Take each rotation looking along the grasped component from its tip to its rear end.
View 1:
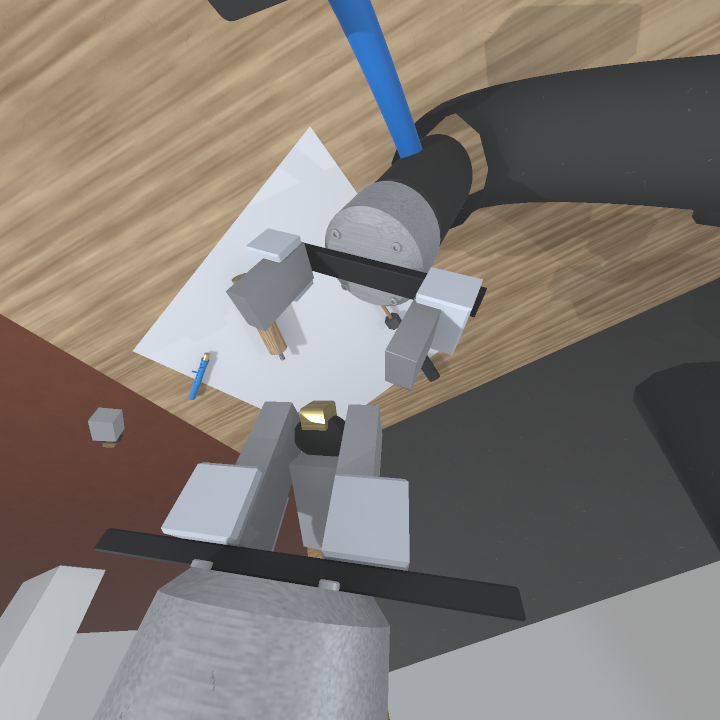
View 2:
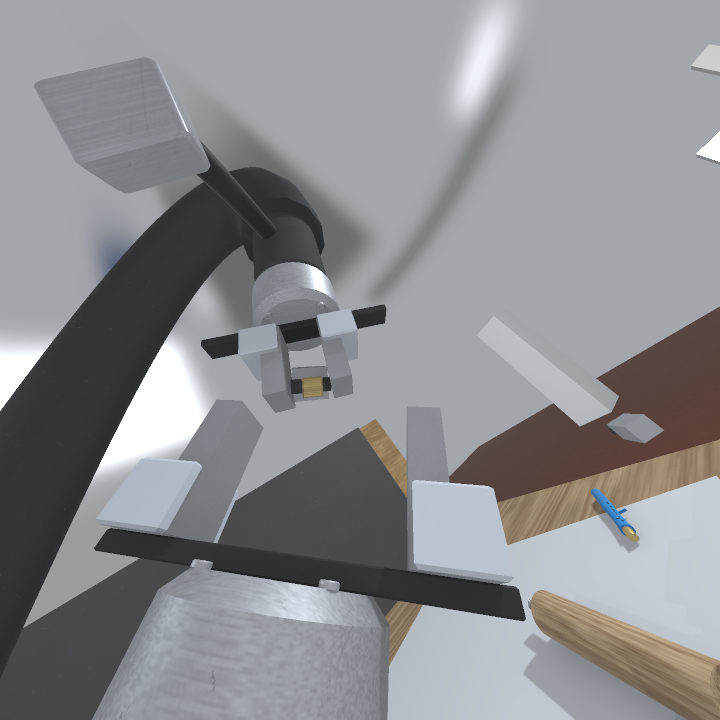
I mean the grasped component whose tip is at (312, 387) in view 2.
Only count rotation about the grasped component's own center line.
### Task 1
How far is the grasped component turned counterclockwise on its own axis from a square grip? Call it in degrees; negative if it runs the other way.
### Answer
-10
